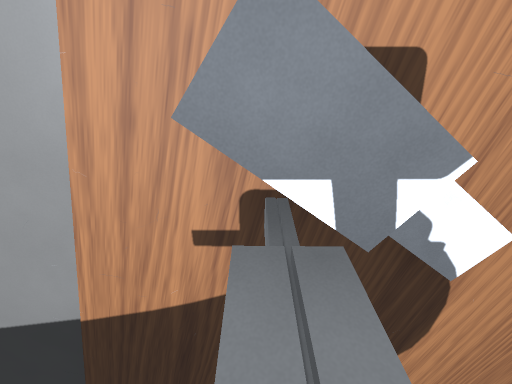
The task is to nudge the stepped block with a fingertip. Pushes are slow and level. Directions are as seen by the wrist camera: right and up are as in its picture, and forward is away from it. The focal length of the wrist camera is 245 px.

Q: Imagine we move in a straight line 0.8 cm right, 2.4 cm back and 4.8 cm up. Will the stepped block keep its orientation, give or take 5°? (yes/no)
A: no
